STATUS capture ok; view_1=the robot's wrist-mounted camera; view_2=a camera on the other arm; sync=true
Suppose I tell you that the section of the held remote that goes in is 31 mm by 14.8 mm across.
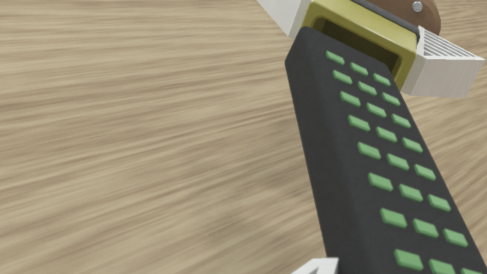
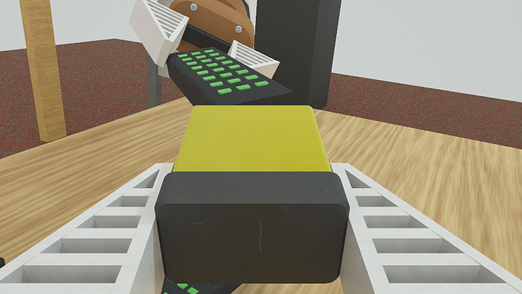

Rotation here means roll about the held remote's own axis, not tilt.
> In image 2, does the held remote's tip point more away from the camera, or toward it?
Toward

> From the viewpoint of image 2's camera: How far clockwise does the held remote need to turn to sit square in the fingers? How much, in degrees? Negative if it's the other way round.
+32.9

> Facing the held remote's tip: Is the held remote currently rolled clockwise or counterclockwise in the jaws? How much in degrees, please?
32.9° counterclockwise
